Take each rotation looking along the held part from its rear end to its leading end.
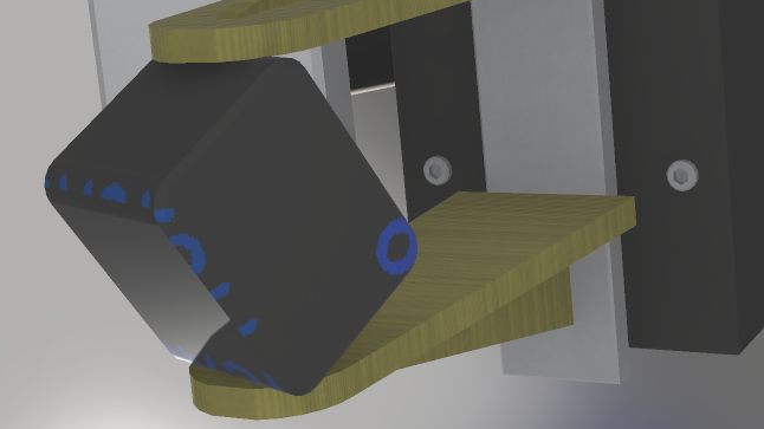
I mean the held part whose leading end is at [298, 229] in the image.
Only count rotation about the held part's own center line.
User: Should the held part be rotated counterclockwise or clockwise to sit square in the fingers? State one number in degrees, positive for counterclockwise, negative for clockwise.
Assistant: 32
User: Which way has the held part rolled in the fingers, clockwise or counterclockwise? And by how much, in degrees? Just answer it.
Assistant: Clockwise, 32 degrees
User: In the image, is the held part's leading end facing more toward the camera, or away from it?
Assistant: Toward
